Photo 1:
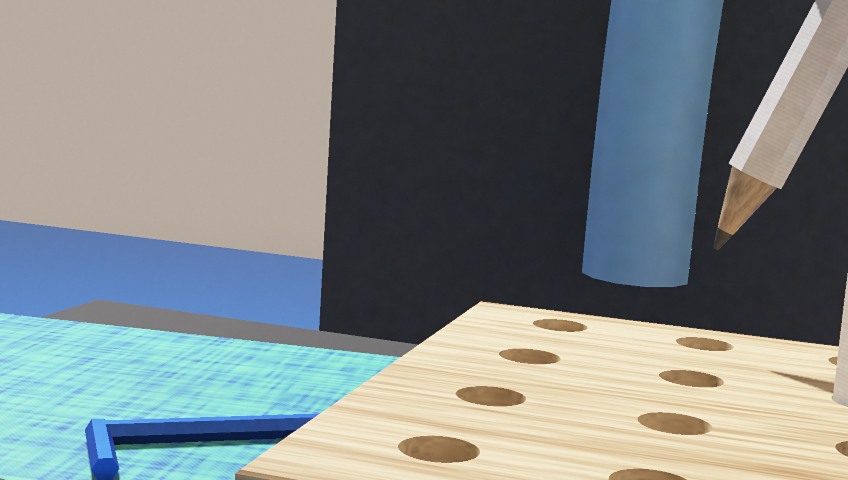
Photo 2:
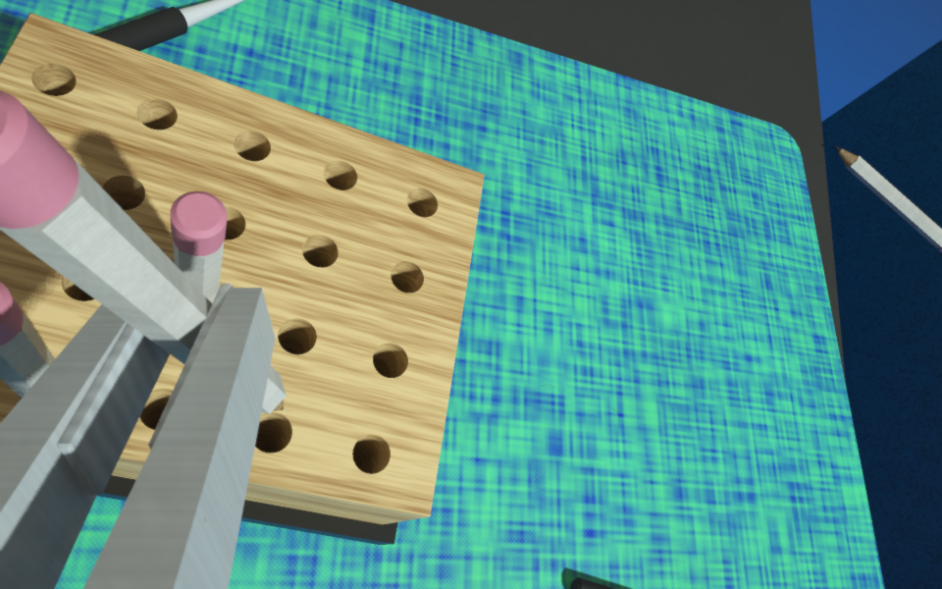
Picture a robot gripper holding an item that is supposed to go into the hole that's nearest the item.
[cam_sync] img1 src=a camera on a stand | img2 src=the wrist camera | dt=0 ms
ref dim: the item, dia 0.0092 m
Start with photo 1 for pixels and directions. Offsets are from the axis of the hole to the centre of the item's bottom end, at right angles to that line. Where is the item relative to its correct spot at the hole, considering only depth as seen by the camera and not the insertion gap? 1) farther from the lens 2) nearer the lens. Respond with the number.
2

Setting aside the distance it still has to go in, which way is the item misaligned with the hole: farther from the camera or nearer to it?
Nearer

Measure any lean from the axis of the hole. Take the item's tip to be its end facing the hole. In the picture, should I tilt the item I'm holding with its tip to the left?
No

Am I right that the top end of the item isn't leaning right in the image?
No

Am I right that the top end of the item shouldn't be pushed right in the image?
Yes
